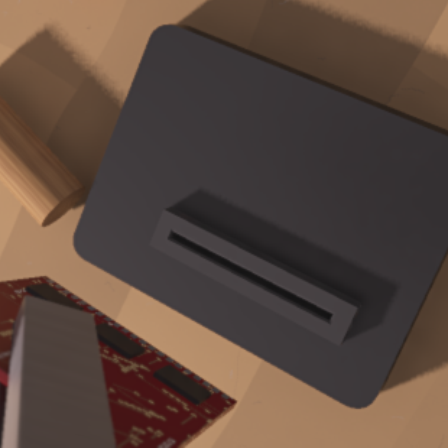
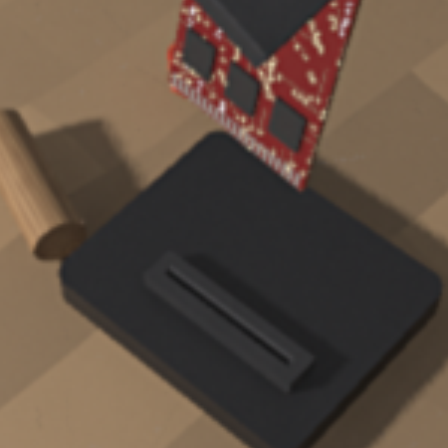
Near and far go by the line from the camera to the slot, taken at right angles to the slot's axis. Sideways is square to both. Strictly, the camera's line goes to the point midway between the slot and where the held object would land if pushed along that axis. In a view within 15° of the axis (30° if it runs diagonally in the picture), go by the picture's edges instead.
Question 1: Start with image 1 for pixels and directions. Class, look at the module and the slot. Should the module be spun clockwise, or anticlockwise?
anticlockwise

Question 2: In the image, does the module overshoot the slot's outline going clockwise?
Yes.

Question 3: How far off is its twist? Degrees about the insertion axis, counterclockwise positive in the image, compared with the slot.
-4

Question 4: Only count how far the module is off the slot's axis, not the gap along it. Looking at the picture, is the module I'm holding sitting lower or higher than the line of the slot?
higher

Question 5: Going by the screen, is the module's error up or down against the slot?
The error is up on the screen.

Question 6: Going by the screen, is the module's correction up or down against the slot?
The correction is down on the screen.

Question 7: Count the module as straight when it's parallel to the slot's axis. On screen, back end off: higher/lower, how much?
Higher, 3°

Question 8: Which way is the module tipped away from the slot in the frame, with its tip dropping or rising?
dropping

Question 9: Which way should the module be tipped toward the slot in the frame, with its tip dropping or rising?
rising

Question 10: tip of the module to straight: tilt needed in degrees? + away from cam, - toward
-10°

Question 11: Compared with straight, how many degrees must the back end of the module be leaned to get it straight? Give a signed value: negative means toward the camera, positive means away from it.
+10°

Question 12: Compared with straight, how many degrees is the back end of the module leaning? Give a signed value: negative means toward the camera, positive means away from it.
-10°

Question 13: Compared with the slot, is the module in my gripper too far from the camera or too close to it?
It's too close to the camera.
